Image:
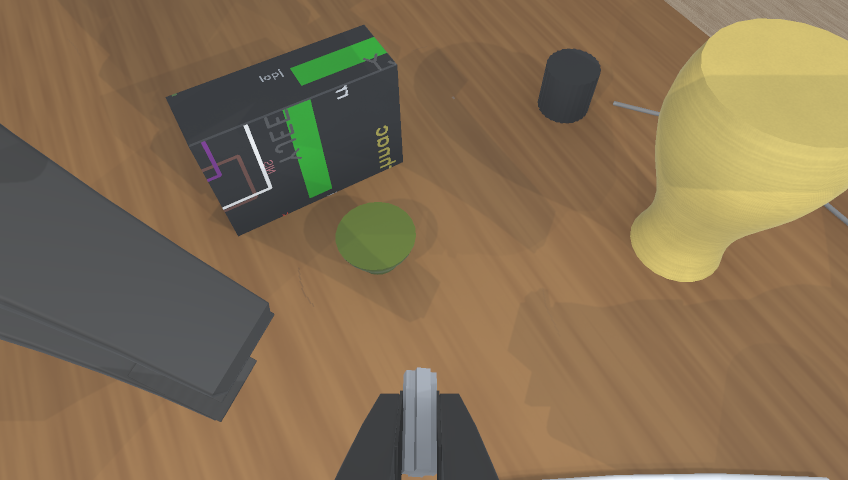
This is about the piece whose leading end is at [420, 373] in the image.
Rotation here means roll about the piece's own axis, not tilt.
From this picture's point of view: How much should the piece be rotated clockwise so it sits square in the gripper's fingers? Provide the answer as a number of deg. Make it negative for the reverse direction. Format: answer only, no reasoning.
-15
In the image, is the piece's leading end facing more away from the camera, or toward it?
away
